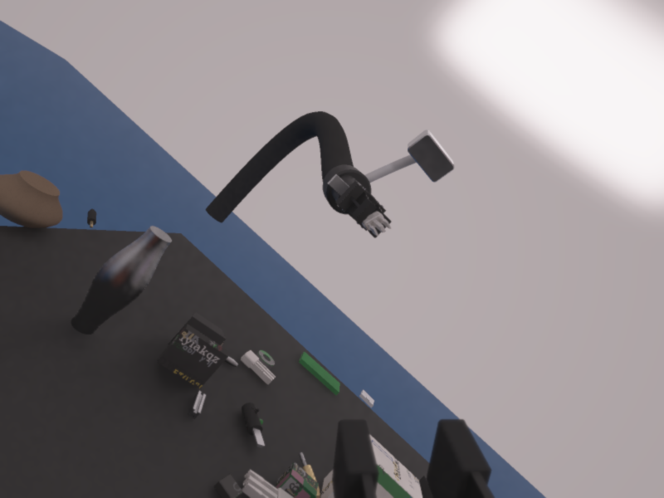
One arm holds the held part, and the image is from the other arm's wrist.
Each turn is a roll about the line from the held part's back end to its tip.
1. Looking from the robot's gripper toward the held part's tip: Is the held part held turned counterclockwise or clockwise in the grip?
Counterclockwise
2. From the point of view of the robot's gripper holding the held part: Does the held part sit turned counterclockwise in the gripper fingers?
Yes
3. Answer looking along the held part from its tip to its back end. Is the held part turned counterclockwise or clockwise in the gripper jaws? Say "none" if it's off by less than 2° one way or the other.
Clockwise
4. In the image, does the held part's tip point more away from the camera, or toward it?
Toward
